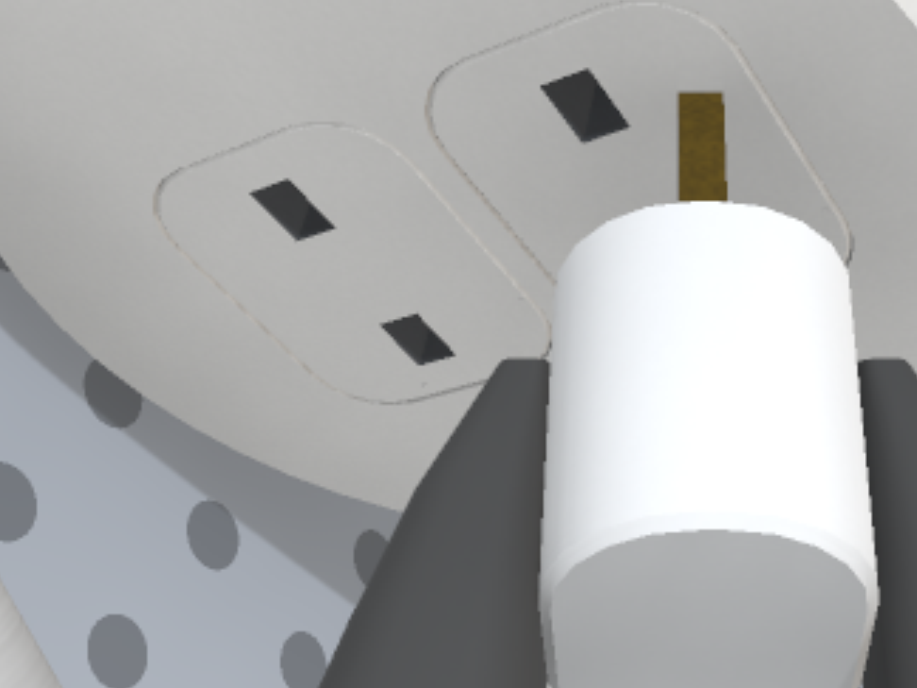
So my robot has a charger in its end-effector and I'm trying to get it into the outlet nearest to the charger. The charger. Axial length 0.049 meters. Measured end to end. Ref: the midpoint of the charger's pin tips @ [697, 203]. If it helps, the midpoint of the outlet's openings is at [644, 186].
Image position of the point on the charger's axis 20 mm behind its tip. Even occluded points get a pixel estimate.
[700, 364]
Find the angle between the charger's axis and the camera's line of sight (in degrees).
45
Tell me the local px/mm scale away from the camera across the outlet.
7.3
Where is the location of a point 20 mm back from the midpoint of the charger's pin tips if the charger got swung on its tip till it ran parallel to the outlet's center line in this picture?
[671, 364]
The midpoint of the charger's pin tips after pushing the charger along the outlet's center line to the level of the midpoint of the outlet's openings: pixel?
[700, 184]
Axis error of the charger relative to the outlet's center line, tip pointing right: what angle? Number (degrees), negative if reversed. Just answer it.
-7
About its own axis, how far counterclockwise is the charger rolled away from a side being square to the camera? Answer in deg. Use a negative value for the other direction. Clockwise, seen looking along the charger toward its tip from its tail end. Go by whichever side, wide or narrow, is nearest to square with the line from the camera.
-2
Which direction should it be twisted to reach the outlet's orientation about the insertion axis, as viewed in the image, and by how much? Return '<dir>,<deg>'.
counterclockwise,30
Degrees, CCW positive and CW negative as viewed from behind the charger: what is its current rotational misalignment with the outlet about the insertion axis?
-30°
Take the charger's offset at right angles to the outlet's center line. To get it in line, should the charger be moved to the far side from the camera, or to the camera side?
To the far side from the camera, 2 mm.
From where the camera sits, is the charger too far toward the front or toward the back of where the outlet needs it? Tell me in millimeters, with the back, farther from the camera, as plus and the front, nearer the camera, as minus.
-2 mm
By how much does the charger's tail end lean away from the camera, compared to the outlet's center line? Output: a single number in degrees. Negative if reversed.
-1
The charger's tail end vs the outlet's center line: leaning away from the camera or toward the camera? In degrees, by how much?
1° toward
